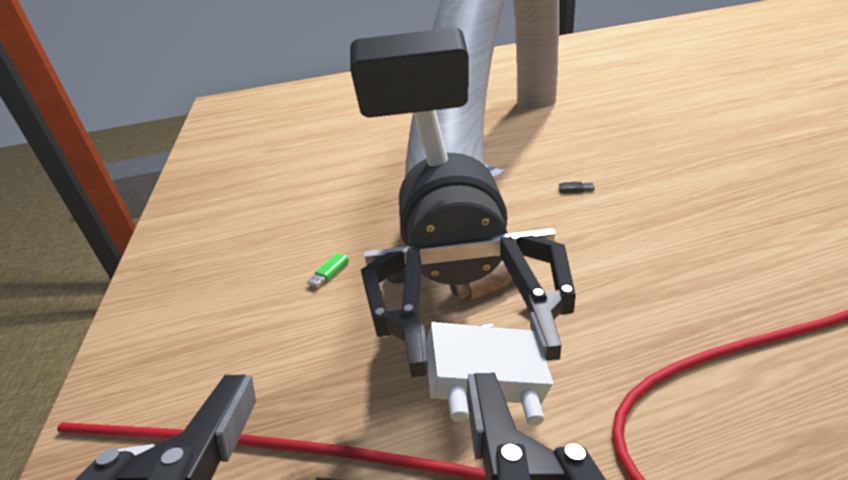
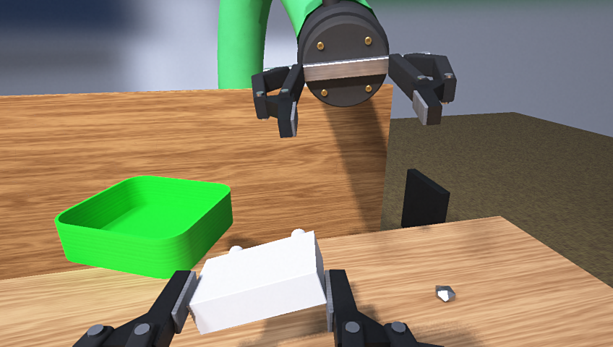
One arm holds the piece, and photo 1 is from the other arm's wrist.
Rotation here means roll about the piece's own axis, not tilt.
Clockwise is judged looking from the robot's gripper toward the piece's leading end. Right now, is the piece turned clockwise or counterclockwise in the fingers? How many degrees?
17° counterclockwise

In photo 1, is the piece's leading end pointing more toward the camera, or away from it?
toward
